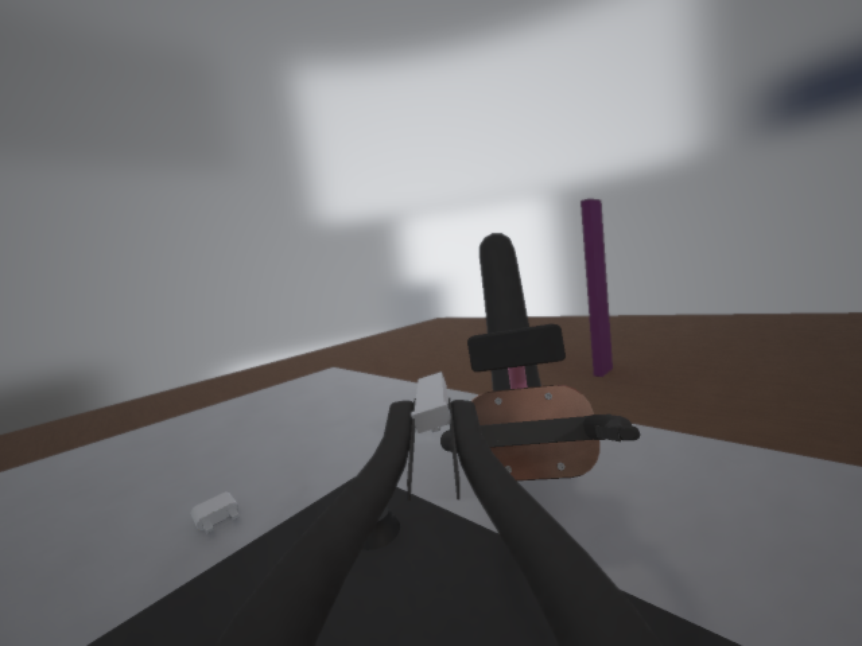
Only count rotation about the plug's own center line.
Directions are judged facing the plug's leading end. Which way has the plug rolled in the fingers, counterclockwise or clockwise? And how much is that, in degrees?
clockwise, 18°
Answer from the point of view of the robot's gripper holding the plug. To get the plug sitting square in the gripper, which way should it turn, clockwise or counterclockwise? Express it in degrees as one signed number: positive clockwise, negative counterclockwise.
18
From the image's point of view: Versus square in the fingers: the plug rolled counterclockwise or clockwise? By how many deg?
counterclockwise, 18°
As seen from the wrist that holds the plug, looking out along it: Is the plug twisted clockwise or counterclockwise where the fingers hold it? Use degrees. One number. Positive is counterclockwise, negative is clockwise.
18
